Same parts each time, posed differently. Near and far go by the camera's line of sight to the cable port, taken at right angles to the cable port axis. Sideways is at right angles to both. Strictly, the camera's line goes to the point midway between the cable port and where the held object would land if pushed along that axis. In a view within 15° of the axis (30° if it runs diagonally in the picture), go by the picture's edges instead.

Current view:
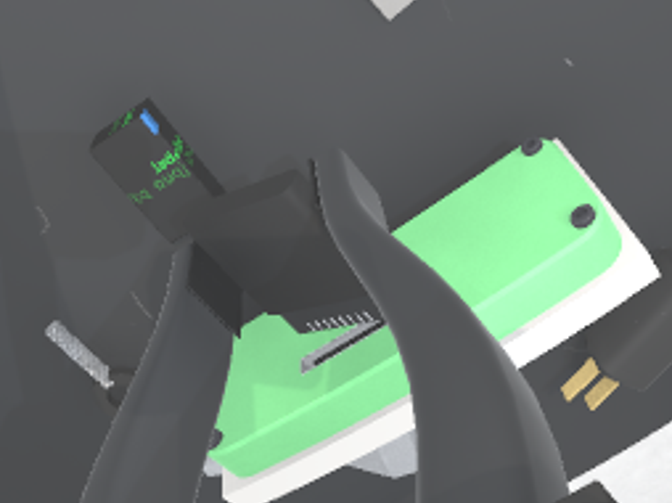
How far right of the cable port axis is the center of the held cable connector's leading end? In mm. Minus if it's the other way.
3
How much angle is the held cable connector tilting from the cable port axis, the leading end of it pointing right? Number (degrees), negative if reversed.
-1
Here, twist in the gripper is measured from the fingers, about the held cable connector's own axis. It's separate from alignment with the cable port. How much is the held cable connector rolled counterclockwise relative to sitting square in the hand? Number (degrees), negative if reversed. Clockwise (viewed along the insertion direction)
-28
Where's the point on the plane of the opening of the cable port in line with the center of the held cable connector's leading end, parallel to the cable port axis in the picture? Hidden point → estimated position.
(360, 331)
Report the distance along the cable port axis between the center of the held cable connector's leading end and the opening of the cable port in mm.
5 mm

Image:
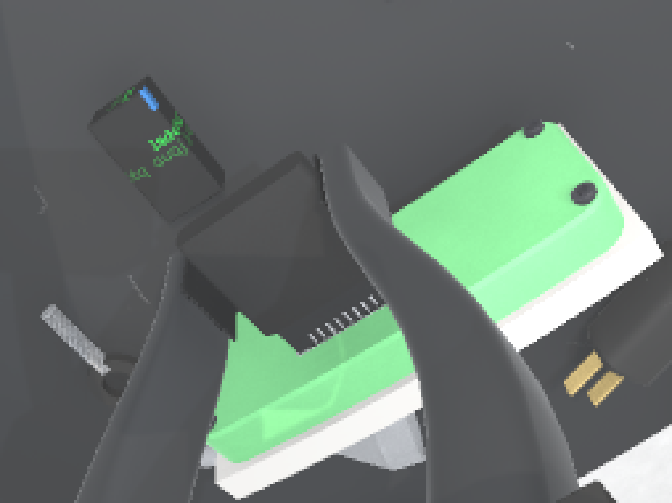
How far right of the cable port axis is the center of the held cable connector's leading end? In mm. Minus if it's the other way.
0
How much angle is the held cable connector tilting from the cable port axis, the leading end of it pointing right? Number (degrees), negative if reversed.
0
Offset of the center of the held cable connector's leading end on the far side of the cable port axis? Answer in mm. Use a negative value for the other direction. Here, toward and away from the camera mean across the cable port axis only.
0
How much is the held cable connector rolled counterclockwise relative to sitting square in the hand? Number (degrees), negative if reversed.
1
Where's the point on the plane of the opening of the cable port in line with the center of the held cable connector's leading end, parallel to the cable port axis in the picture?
(347, 319)
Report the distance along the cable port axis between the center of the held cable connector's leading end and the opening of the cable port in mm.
0 mm

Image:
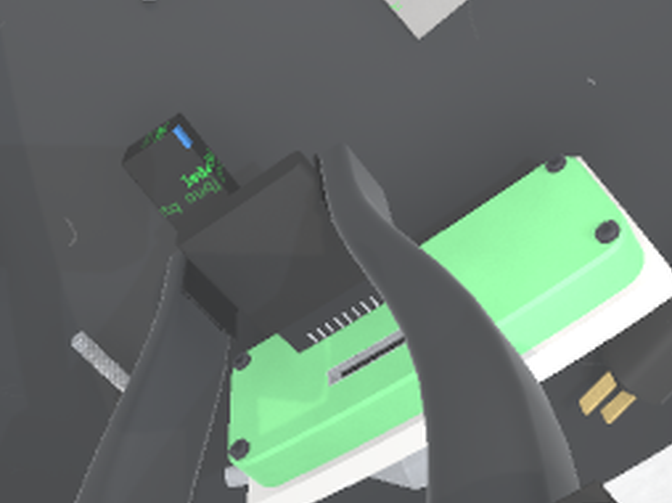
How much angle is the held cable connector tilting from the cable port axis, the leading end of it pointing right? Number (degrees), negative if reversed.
0
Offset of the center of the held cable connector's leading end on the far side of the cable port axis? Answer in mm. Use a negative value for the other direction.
0
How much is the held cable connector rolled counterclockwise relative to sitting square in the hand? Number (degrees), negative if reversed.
0
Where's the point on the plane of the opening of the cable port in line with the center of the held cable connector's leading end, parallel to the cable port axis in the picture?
(377, 350)
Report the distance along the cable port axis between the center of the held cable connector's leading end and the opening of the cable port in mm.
13 mm

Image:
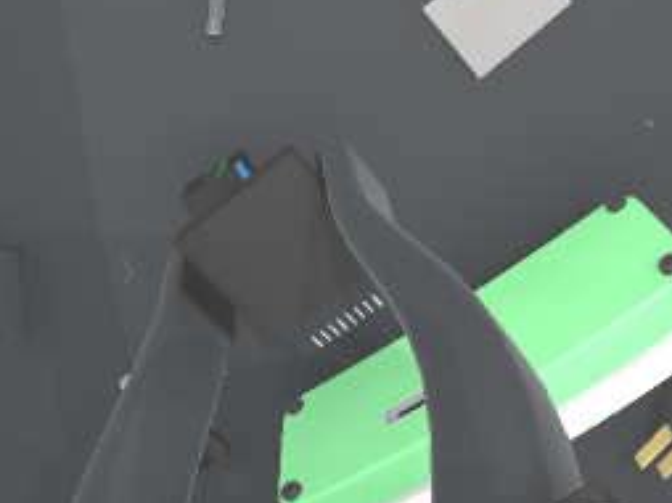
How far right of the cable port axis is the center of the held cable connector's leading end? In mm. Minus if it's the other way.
-4
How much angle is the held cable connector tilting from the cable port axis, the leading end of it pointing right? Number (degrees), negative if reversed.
3
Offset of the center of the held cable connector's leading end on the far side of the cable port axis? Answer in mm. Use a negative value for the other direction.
6
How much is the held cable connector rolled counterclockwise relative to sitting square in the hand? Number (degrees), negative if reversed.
0
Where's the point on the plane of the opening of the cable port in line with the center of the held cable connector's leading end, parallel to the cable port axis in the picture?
(414, 392)
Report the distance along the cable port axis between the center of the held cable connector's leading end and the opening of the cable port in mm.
27 mm

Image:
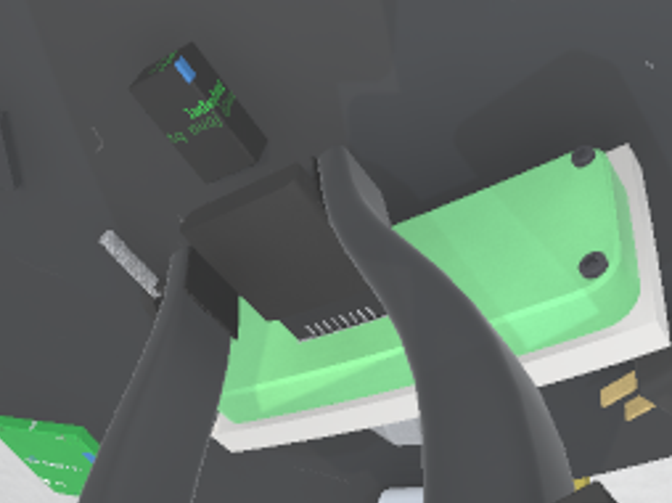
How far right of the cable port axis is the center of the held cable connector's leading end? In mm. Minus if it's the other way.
0
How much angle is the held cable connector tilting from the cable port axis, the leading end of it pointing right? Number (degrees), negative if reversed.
0
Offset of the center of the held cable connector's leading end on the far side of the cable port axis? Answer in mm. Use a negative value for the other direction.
0
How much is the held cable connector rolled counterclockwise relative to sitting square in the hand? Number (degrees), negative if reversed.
-20
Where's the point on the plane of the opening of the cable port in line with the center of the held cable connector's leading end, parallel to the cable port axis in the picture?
(348, 319)
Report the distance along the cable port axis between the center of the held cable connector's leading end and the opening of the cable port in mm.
0 mm

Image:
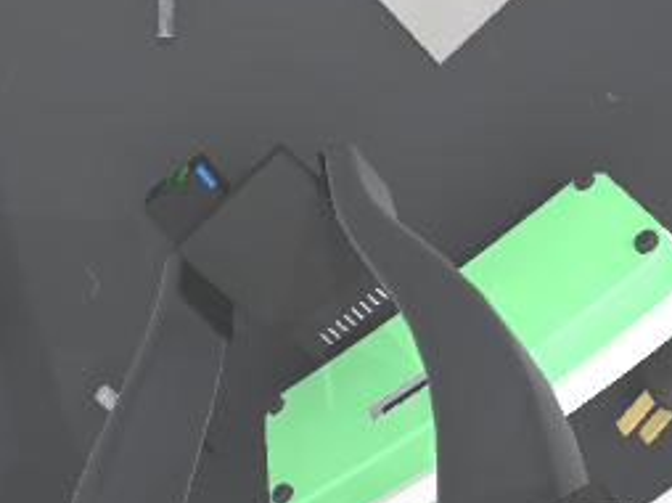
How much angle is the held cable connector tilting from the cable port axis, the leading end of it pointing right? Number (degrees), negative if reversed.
4
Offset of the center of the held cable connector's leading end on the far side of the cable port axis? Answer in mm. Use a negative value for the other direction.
5
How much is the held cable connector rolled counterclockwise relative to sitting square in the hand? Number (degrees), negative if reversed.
-1
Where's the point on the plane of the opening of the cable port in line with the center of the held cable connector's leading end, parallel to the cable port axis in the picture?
(415, 370)
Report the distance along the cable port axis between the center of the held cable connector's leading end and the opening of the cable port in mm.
23 mm

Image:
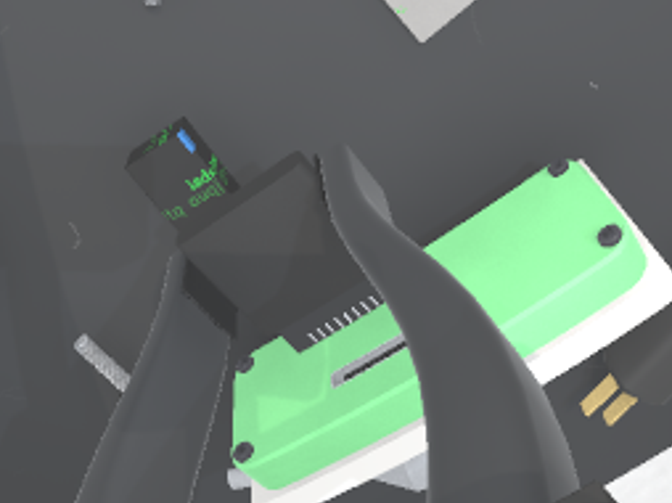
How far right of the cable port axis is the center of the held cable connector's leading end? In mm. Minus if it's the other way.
0
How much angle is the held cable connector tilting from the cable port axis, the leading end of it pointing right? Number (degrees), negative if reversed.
0
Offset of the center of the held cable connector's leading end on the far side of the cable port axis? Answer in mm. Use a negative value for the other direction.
0
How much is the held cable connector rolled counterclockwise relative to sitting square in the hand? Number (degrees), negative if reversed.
0
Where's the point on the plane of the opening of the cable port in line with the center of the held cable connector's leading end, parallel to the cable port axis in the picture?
(380, 353)
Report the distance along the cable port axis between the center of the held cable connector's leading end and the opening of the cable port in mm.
15 mm

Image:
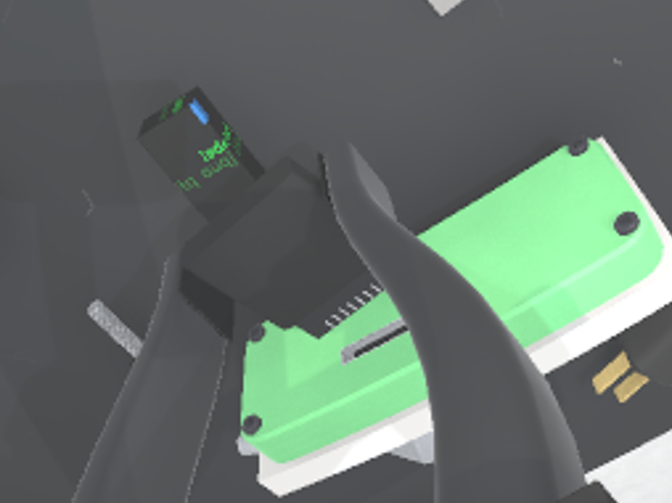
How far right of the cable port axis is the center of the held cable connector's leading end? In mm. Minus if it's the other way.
0
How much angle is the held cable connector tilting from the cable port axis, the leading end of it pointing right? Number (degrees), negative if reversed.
10
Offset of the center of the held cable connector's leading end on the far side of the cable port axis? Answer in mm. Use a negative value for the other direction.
3
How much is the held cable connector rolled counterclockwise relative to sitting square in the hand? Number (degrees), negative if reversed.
0
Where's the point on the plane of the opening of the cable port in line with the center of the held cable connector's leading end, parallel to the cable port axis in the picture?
(384, 326)
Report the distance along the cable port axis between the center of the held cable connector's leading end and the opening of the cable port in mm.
11 mm
